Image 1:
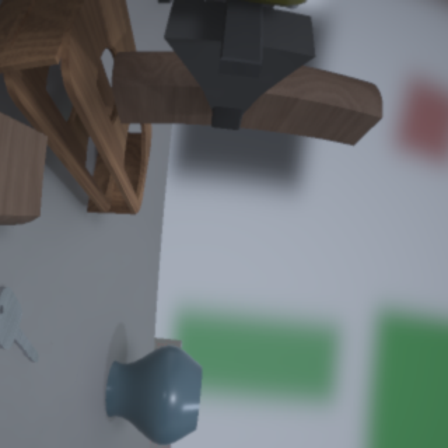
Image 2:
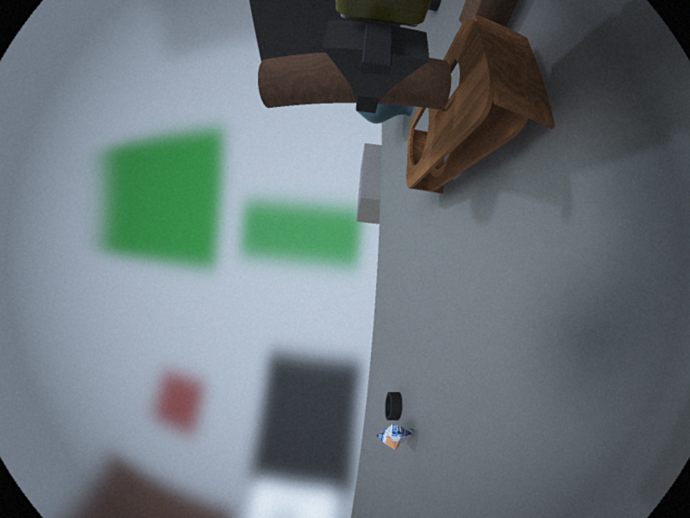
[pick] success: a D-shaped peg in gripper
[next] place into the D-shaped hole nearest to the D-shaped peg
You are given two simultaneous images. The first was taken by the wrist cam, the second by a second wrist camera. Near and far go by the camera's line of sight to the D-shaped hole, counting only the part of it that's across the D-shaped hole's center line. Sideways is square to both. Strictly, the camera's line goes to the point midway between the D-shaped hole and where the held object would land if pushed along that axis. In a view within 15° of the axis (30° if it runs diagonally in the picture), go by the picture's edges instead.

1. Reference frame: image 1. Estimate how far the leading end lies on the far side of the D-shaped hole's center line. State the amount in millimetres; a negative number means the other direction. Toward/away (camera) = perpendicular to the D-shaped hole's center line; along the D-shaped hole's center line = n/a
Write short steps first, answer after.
Image 1: leading end at (119, 89), D-shaped hole at (110, 86)
Image 2: leading end at (442, 84), D-shaped hole at (448, 84)
Let g be the gap along the axis, d the offset away from image 1's camera, and s the offset downward in image 1
s ≈ 1.3 mm
In image 1 it looks 3.6 mm out along the axis: 0.96 g + 0.28 d = 3.6
In image 2 it looks 1.2 mm across the axis (down is positive): 0.99 d - 0.14 s = 1.2
Solving: g = 3.3 mm, d = 1.4 mm
Final answer: 1.4
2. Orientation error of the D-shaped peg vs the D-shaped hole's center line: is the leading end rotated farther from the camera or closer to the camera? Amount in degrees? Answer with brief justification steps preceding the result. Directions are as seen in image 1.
If it were straight, the D-shaped peg would be seen about 75° from end-on
It's seen about 80° from end-on
Its rear end leans 80 - 75 = 5° farther from the camera, so its leading end points closer to the camera
Final answer: 5 degrees closer
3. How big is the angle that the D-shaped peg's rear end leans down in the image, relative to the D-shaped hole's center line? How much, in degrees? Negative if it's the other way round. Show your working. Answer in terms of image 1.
Leading end at (119, 89)
50 mm back along its center line: (236, 92)
If it were straight, that would be at (236, 95)
The difference has a component of 2.7 px up in the image
At about 2.19 px/mm, that's 2.7 / 2.19 = 1.2 mm
Its rear end leans asin(1.2 / 50) = 1° that way, so its leading end points down in the image
Final answer: -1
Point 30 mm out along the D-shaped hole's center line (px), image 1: (180, 87)
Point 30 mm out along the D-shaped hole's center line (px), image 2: (402, 74)
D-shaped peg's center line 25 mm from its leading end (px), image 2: (403, 79)
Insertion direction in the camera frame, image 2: [0.99, 0.10, 0.01]
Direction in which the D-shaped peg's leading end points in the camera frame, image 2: [1.00, 0.03, -0.05]
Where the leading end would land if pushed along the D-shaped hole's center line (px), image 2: (447, 86)
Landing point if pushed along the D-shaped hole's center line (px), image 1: (111, 89)
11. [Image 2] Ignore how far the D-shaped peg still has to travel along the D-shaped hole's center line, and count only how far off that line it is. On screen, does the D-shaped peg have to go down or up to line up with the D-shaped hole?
Up
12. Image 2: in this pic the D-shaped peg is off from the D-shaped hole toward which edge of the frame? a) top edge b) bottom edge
b
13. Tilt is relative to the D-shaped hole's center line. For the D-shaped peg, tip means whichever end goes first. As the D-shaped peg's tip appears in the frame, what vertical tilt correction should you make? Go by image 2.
Tip tilted down
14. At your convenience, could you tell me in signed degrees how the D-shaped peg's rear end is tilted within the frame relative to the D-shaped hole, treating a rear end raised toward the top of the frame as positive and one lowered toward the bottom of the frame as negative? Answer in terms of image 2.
-5°
